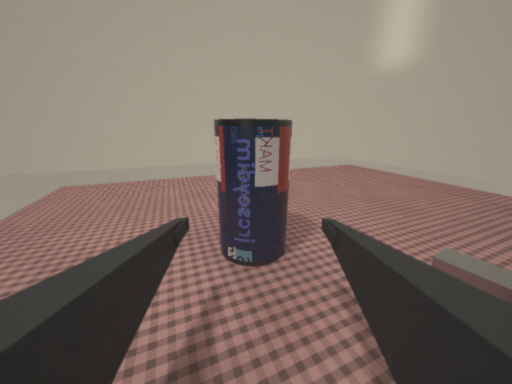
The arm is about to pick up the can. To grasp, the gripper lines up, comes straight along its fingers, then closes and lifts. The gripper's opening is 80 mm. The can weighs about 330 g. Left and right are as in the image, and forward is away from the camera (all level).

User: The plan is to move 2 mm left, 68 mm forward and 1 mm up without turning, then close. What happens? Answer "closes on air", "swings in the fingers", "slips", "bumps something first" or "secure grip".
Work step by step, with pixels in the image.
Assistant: Open fingertips: (210, 189) and (297, 190)
Their height above the table: 62 mm
Way in: clear.
The fingers overlap it by 29 mm from their tips.
Width at the pads: 64 mm
Once gripped, the pads press on it about 5° from head-on.
Weight: about 330 g
Center of mass: (253, 189)
The pads can hold that.
Answer: secure grip
